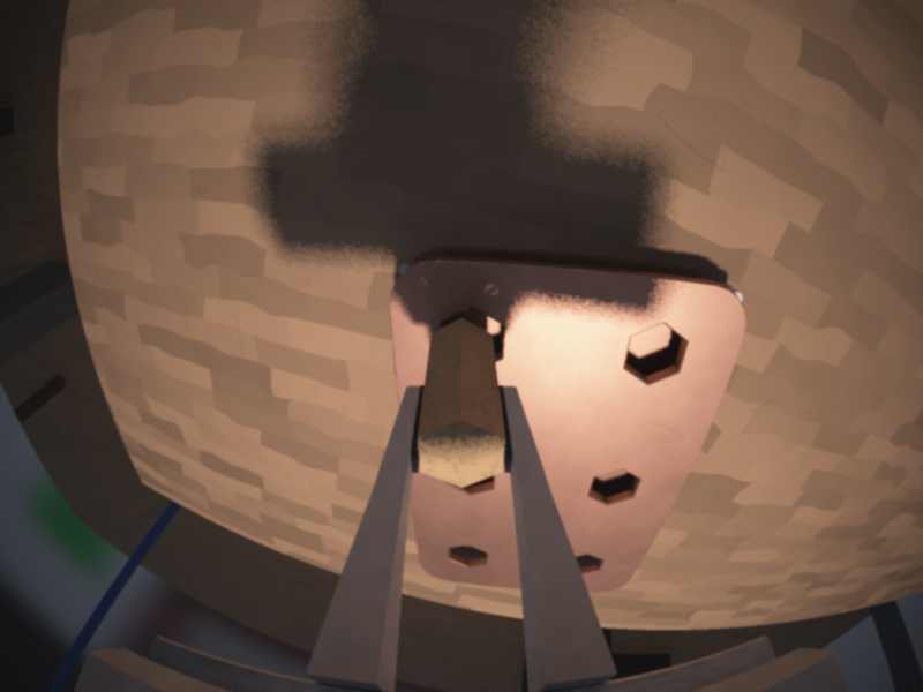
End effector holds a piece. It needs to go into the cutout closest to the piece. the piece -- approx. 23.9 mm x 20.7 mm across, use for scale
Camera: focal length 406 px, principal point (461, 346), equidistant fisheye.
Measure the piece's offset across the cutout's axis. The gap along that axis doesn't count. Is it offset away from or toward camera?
Away
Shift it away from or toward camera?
Toward
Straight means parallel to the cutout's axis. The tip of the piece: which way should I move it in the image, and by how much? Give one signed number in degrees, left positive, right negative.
-9.0°
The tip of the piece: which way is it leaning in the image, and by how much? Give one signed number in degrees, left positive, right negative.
9.0°
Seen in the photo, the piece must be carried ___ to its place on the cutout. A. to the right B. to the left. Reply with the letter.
A
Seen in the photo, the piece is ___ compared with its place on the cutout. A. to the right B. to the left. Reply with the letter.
B
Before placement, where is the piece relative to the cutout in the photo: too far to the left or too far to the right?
It's too far to the left.
